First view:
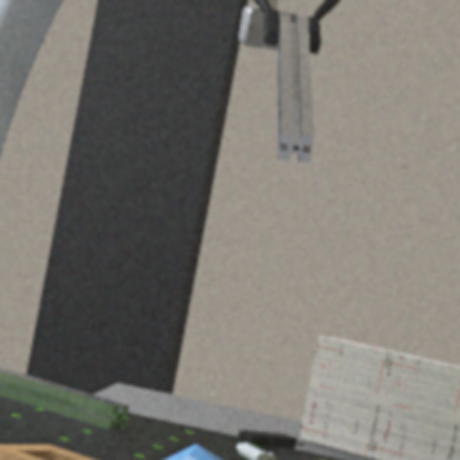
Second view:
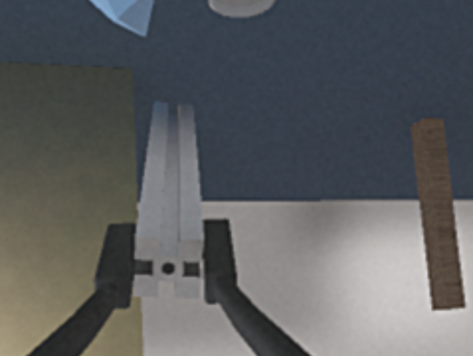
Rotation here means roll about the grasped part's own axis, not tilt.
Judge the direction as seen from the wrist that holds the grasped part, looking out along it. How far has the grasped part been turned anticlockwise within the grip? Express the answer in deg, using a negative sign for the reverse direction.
-7

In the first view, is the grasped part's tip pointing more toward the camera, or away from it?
Toward

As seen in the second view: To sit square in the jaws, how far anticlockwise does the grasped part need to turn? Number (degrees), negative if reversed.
7

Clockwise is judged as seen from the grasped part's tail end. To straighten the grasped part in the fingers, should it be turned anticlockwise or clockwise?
Anticlockwise
